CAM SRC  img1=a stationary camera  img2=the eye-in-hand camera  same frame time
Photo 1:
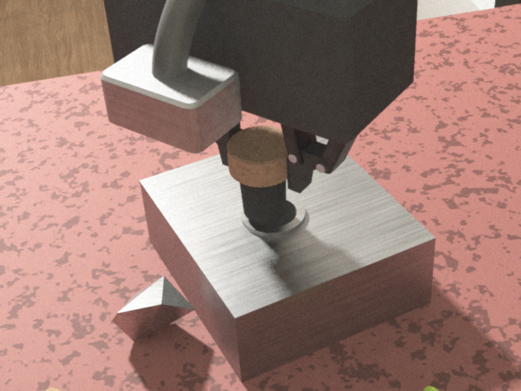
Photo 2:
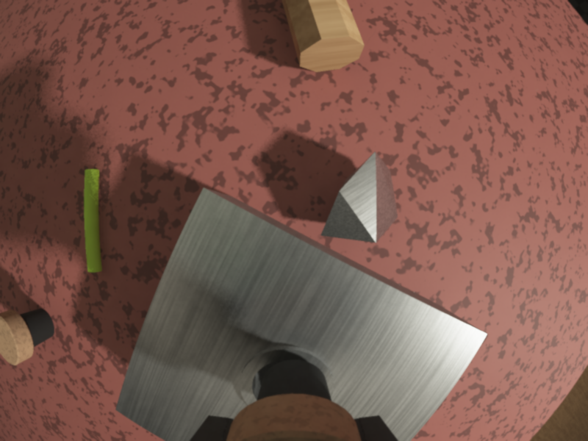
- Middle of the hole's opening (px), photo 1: (273, 212)
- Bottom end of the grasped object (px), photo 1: (264, 209)
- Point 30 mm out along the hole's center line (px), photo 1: (270, 163)
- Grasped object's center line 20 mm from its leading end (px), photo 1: (262, 177)
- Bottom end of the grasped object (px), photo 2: (294, 386)
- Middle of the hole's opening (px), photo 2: (286, 388)
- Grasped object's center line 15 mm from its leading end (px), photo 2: (294, 413)
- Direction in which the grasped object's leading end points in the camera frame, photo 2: [0.00, 0.00, 1.00]
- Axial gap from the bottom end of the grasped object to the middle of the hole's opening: 3.0 mm
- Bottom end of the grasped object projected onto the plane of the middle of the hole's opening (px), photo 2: (294, 381)
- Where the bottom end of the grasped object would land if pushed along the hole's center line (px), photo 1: (265, 214)
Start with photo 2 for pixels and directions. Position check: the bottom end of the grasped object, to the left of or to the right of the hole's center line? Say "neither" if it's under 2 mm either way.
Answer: Right
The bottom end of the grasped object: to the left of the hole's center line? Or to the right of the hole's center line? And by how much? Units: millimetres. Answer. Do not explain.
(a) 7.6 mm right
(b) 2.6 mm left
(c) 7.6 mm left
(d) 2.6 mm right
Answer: d
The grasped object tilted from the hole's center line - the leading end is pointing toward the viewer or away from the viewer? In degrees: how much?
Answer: 0°
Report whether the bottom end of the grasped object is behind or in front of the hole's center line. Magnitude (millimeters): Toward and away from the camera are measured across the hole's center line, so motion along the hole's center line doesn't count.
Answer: 3.3 mm in front
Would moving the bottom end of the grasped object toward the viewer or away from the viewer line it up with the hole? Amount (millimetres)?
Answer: 3.3 mm away
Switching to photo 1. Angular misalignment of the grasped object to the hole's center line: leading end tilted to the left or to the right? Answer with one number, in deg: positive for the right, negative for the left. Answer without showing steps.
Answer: 0
